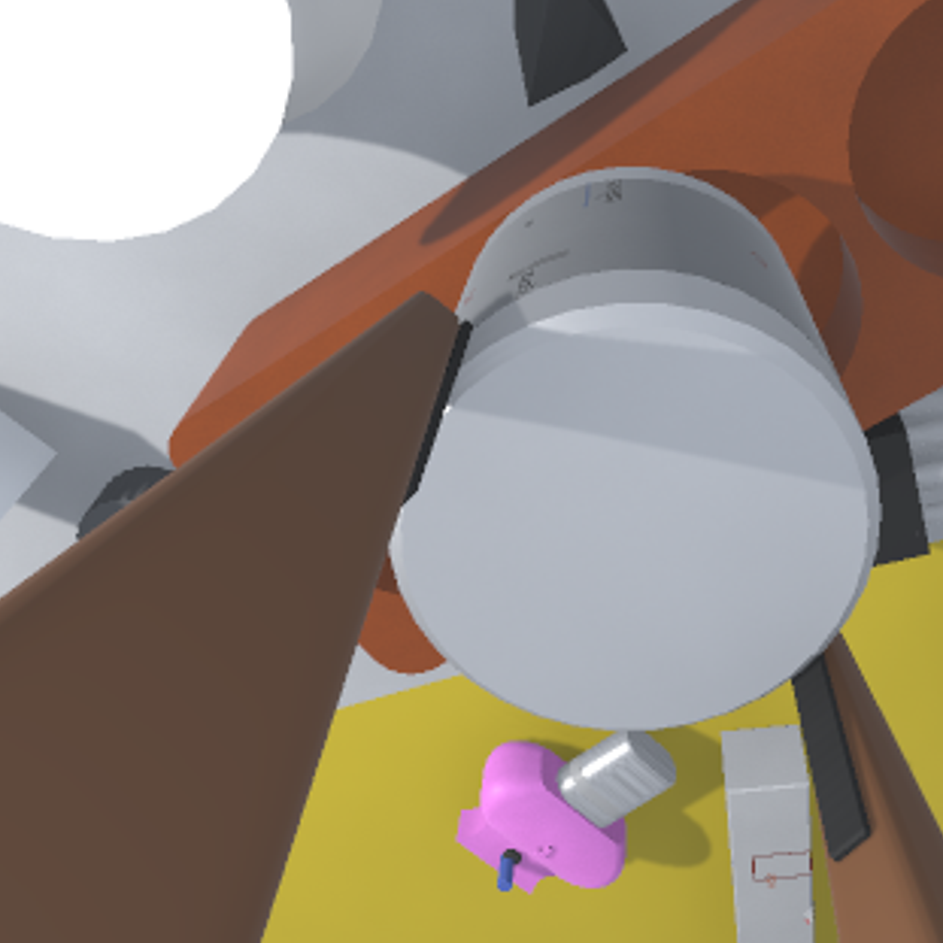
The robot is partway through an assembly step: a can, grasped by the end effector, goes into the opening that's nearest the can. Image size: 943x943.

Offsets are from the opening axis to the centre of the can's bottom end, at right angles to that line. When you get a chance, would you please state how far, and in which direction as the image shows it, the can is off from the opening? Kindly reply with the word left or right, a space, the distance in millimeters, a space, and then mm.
left 13.9 mm
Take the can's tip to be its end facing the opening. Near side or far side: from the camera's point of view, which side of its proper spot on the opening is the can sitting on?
Near side
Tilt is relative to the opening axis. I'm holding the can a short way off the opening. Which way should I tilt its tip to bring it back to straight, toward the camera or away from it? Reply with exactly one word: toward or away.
toward
